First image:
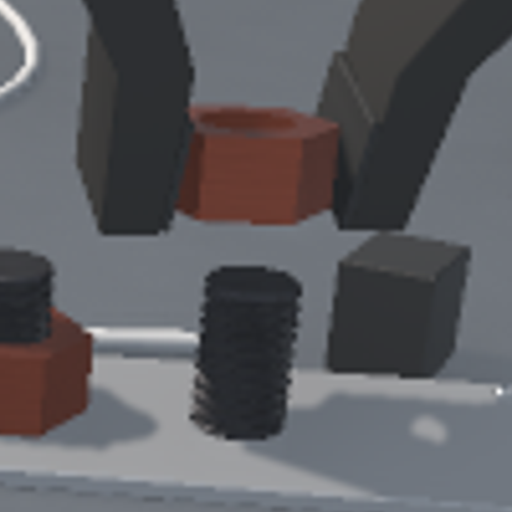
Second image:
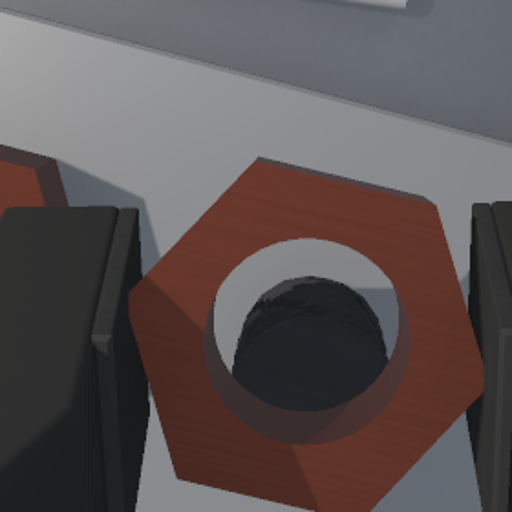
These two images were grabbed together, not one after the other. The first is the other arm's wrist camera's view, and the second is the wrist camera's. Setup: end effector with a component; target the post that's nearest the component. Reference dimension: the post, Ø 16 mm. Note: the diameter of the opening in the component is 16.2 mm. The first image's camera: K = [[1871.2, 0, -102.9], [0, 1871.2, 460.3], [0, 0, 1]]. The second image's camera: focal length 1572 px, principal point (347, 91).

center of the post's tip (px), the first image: (253, 279)
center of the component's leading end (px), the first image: (239, 204)
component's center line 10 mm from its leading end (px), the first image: (245, 143)
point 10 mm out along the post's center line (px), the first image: (260, 219)
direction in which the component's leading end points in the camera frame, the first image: [-0.03, 0.93, 0.37]
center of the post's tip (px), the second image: (311, 399)
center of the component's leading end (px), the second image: (306, 318)
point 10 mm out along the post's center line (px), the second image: (312, 426)
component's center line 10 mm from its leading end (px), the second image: (306, 335)
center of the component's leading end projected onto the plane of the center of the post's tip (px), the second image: (306, 299)
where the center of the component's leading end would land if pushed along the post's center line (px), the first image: (232, 261)

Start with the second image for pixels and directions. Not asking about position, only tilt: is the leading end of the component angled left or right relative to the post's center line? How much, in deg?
0.1 degrees left

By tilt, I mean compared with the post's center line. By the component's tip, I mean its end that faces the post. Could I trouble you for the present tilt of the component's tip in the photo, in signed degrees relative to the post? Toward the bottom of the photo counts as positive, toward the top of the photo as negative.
+3.0°

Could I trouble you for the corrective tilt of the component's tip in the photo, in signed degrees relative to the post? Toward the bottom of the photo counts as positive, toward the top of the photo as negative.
-3.0°

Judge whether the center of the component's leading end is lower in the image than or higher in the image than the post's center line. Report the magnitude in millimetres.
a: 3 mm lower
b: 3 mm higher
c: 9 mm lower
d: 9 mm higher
d
